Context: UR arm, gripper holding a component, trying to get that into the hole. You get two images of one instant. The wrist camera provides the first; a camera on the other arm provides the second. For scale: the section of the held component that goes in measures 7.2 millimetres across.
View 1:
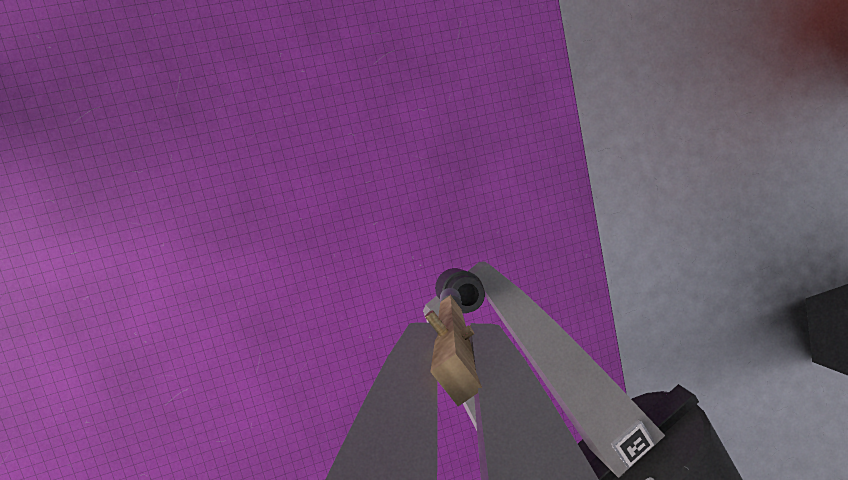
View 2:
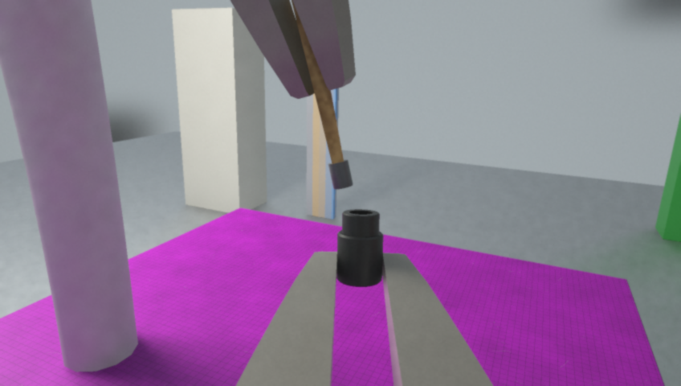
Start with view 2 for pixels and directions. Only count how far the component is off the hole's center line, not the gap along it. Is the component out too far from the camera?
Yes
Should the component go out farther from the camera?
No
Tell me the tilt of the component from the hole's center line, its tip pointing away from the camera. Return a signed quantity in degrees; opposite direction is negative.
+2
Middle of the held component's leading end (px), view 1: [450, 297]
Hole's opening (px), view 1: [467, 294]
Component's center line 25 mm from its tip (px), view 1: [452, 321]
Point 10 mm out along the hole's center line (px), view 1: [474, 298]
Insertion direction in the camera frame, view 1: [-0.15, 0.00, 0.99]
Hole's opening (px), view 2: [361, 212]
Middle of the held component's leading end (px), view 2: [343, 186]
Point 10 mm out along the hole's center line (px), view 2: [361, 183]
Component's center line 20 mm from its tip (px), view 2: [331, 131]
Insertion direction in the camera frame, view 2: [-0.02, 0.99, 0.12]
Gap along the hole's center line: 8.0 mm
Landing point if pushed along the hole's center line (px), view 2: [342, 209]
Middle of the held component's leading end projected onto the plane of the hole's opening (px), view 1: [445, 294]
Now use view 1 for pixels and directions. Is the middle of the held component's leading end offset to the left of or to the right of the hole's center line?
Left
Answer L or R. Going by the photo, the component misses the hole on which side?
L
